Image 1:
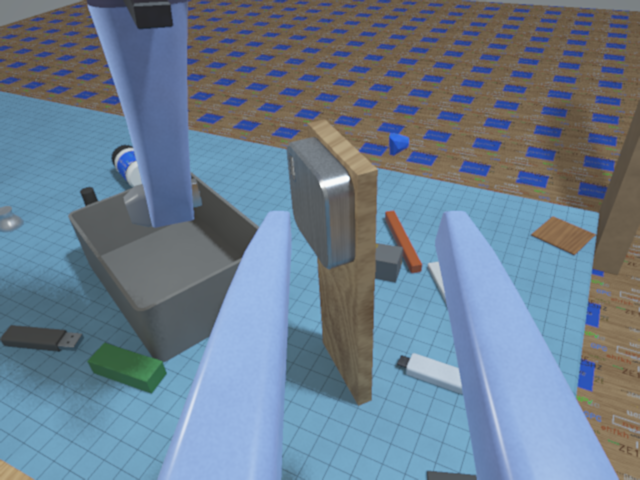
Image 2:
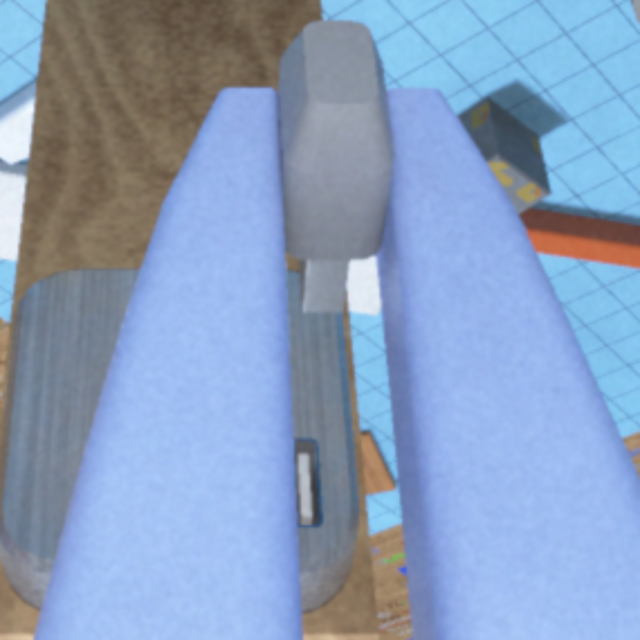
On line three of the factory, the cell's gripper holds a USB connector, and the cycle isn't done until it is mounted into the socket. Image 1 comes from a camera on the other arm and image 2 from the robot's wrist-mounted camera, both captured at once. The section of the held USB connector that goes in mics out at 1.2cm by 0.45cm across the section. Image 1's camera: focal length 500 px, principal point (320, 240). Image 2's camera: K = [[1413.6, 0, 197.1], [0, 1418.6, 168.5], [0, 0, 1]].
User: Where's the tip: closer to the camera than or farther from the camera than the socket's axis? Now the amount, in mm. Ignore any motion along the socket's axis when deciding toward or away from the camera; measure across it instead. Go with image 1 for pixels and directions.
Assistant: 0.1 mm farther

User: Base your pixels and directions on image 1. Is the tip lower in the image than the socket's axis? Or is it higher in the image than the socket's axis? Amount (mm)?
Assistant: 0.1 mm lower

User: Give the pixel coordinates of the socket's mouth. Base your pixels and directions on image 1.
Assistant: (292, 167)

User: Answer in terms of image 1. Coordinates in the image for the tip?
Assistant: (198, 191)

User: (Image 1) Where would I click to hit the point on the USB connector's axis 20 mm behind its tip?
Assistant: (153, 203)

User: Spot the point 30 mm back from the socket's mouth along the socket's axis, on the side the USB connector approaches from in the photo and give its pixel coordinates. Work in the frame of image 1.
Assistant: (230, 183)

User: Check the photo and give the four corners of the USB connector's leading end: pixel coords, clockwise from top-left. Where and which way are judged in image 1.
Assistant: (195, 177), (197, 182), (202, 205), (200, 200)

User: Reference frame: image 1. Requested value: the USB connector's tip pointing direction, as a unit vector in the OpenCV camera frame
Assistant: [0.92, -0.28, 0.28]

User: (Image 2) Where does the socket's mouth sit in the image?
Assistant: (298, 482)

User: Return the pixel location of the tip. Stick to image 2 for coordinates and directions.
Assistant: (319, 270)

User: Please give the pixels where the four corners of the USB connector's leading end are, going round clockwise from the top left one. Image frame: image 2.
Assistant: (296, 228), (336, 228), (344, 313), (302, 313)

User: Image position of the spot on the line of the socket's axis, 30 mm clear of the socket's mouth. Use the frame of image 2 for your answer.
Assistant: (311, 349)

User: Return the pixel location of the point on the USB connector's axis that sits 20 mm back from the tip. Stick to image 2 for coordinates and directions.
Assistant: (332, 142)

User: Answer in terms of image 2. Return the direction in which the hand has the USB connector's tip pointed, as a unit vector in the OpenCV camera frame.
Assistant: [0.00, 0.68, 0.73]

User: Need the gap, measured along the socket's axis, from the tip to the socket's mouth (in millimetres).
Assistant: 44.7

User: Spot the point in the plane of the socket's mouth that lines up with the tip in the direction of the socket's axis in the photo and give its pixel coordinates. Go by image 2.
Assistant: (298, 481)

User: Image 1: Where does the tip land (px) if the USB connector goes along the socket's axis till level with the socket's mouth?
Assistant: (292, 167)

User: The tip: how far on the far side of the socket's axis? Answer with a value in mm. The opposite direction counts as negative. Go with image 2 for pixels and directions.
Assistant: 0.1
